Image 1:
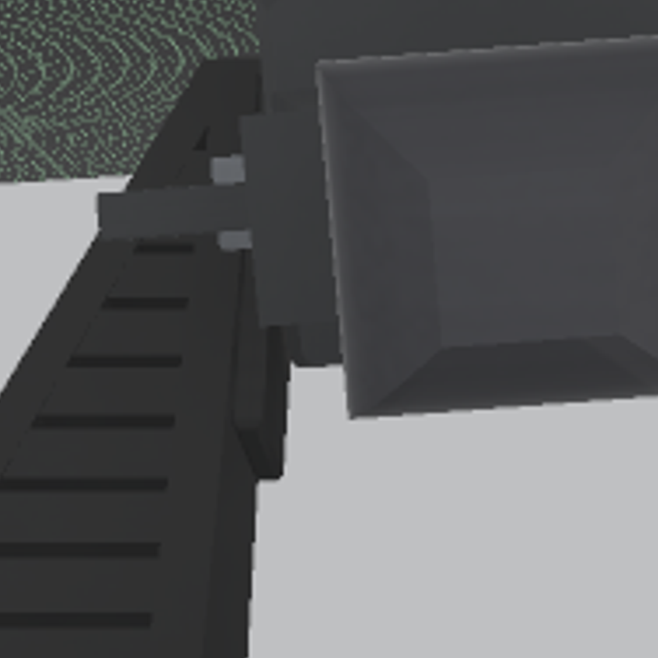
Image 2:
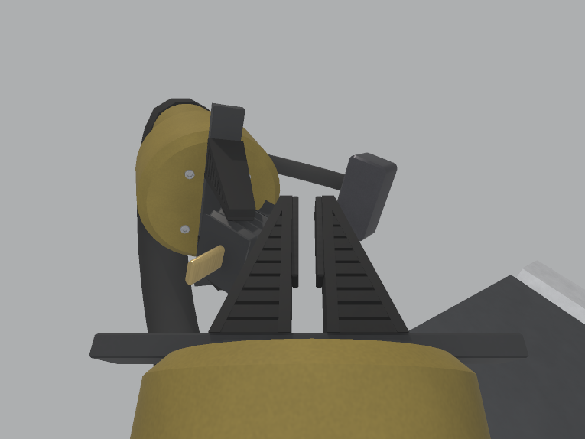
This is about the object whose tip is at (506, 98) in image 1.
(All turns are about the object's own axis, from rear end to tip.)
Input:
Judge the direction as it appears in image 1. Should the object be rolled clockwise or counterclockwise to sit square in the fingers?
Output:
clockwise
